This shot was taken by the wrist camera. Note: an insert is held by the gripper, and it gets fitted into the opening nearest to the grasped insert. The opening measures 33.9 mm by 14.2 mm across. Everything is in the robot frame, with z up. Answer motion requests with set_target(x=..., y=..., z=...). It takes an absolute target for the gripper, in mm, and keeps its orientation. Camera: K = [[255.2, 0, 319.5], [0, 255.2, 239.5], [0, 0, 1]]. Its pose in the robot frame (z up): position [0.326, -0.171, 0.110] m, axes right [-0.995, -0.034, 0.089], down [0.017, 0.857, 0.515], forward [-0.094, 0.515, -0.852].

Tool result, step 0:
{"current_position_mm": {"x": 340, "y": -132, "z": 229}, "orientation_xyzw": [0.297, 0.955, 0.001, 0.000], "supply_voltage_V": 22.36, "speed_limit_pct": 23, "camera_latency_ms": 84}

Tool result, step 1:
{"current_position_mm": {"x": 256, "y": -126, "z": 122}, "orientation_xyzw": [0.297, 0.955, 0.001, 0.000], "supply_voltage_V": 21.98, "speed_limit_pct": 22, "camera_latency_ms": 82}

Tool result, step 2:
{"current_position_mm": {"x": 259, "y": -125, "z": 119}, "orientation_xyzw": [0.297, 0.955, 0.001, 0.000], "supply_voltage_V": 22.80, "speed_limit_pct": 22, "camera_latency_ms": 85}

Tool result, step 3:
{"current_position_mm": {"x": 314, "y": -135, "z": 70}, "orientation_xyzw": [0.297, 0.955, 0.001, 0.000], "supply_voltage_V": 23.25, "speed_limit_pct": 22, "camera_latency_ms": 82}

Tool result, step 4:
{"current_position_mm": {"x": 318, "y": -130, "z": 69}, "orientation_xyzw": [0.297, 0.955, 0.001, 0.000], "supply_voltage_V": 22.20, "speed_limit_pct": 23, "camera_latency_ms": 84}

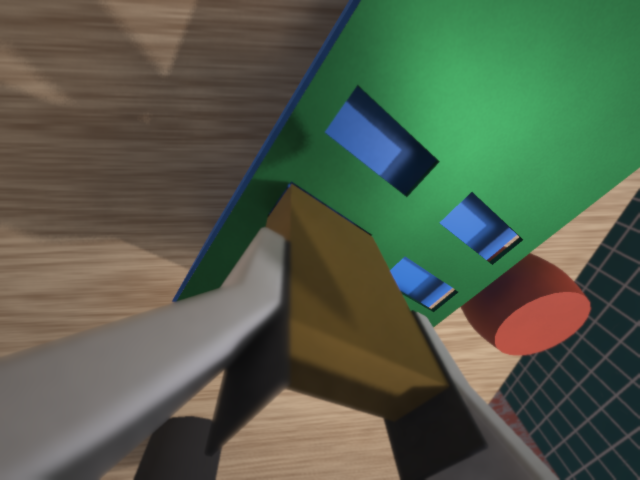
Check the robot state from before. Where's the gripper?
{"x": 318, "y": -130, "z": 69}

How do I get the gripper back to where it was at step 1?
set_target(x=256, y=-126, z=122)

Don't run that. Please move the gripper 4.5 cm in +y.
set_target(x=318, y=-85, z=69)

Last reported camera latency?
84 ms

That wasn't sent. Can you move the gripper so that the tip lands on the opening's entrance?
set_target(x=318, y=-130, z=68)
